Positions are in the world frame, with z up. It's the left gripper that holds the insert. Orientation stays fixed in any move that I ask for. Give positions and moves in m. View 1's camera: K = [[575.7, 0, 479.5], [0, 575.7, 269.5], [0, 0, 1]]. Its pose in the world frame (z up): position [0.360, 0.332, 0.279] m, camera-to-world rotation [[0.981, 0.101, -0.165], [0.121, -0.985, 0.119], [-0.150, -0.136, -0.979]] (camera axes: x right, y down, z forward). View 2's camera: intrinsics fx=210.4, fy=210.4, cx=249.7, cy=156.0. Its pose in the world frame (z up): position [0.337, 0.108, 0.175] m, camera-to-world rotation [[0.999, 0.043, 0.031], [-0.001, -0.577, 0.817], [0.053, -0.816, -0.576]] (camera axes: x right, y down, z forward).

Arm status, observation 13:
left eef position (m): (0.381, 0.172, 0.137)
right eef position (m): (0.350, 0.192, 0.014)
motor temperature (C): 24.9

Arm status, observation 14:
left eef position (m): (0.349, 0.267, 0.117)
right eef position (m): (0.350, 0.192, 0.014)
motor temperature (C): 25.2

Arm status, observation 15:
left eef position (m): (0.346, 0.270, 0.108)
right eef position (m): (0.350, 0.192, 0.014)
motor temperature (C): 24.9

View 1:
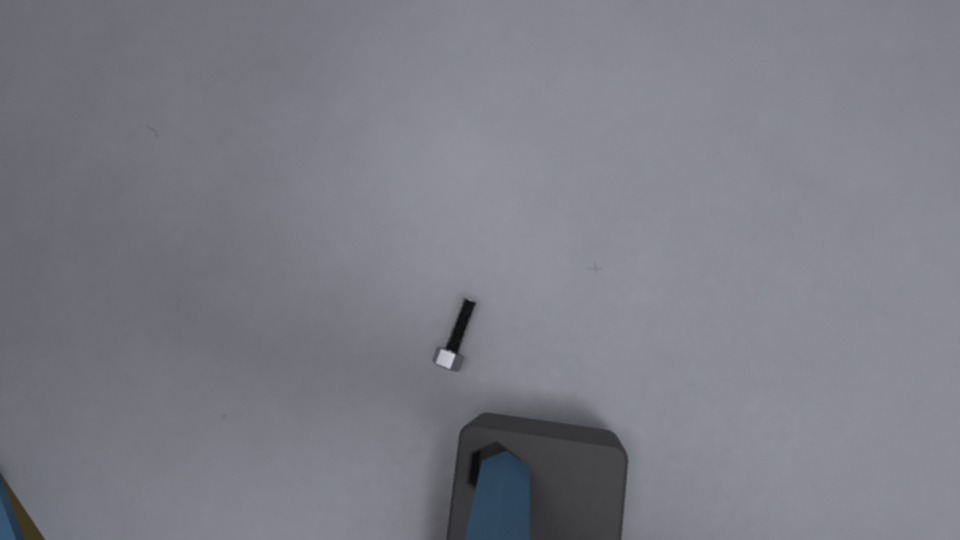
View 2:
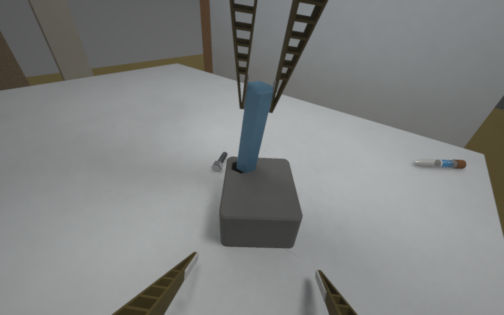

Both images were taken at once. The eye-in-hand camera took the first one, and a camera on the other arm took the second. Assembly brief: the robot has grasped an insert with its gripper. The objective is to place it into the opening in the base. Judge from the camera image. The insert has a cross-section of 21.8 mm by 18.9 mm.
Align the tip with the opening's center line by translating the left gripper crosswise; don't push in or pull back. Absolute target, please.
(0.341, 0.271, 0.108)
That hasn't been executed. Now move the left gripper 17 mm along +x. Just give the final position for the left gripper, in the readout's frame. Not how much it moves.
(0.363, 0.270, 0.108)
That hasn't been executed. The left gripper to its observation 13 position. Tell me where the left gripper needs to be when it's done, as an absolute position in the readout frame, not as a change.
(0.381, 0.172, 0.137)
